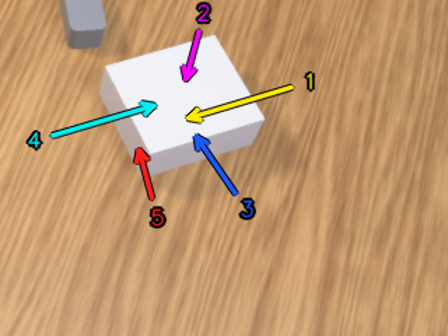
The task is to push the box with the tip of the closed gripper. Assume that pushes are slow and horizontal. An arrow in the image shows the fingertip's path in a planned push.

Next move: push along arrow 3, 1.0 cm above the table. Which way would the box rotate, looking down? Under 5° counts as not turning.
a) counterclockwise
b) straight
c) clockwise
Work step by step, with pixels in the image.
The push goes from [235, 193] to [196, 136].
In the image, it goes mostly up.
The center of mass is at [178, 105]. Projected to the push's height, it's at [177, 109].
The push's line passes through the center of mass.
Pushing up, through the center of mass, slides it with almost no turn.
Answer: b
